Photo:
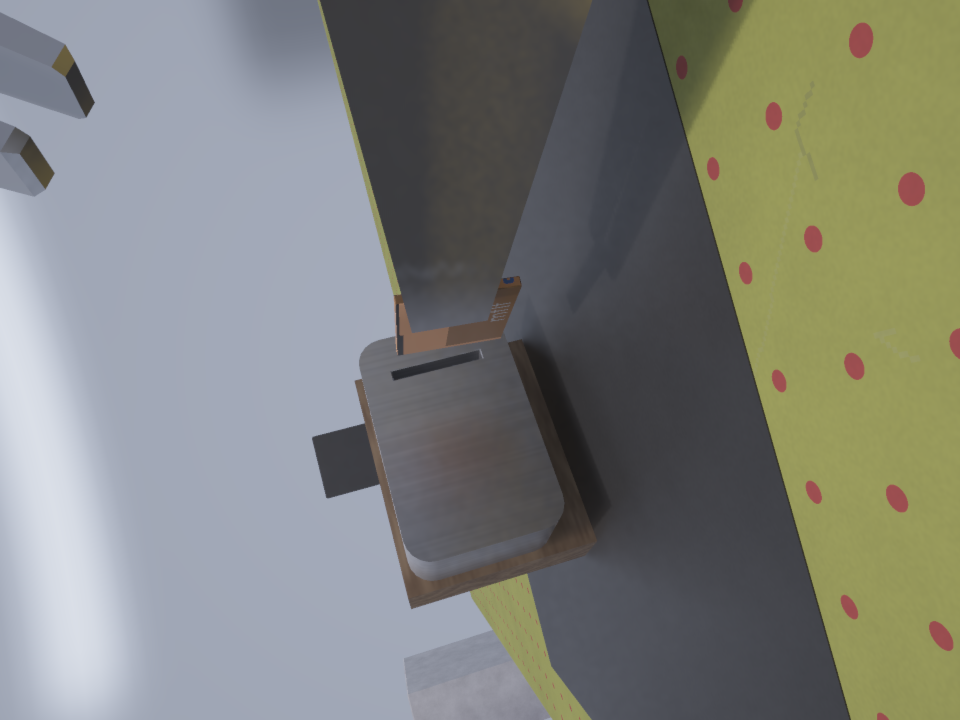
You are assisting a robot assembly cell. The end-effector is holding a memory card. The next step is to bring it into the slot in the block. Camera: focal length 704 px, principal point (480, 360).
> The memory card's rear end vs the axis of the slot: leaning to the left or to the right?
right

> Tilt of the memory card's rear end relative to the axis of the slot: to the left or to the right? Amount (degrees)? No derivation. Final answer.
right, 3°

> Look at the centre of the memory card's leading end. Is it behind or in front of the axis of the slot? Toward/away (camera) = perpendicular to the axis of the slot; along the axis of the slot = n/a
in front

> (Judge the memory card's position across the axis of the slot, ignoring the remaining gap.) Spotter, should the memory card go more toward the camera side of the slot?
No

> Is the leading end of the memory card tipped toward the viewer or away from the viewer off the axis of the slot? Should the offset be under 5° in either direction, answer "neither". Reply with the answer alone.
away

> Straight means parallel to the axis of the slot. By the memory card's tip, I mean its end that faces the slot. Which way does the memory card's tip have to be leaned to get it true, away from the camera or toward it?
Toward

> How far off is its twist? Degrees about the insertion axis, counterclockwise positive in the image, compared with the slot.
-4

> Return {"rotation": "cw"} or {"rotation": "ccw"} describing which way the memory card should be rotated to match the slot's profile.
{"rotation": "ccw"}

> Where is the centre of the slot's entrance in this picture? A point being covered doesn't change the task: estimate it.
(437, 364)

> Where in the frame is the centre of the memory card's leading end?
(448, 342)

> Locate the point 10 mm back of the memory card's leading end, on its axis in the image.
(451, 328)

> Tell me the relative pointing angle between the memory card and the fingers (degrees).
11°

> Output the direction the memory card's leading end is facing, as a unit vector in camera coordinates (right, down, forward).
[-0.10, 0.28, 0.95]

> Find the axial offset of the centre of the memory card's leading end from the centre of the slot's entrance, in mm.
27.2 mm

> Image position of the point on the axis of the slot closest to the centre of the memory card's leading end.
(436, 311)

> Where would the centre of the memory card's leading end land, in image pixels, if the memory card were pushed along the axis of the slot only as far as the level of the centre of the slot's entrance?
(448, 392)
